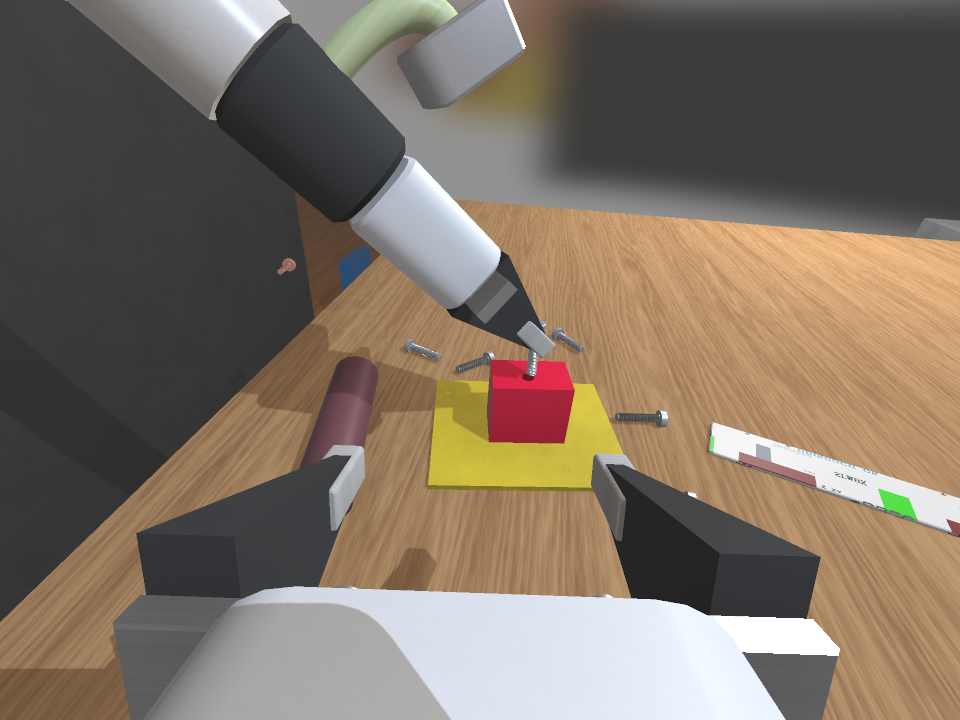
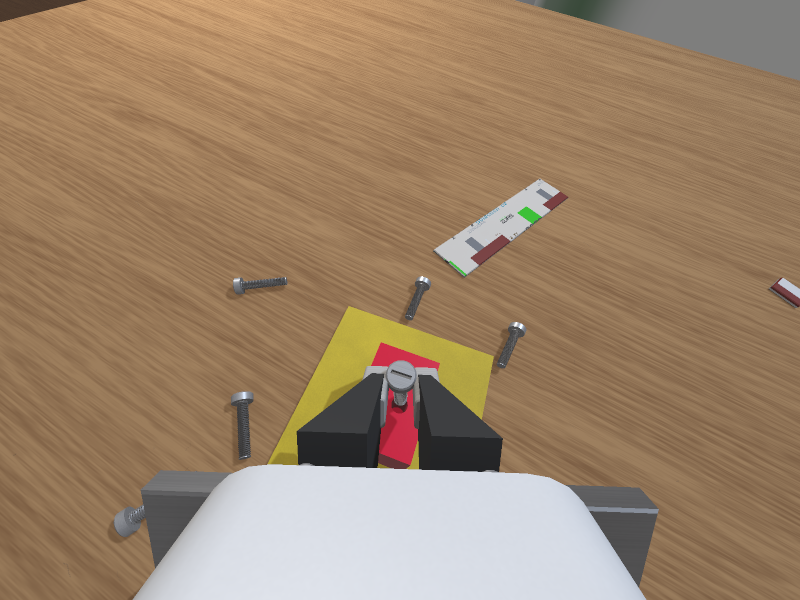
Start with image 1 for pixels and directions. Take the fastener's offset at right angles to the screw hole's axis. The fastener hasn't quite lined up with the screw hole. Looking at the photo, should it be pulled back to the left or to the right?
It should be pulled back to the left.
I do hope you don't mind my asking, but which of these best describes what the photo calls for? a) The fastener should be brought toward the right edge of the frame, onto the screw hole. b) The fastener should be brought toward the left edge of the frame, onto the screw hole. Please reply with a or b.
b
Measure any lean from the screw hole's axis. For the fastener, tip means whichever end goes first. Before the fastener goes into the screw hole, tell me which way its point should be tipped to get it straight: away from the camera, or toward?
Away
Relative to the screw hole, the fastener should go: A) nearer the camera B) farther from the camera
A
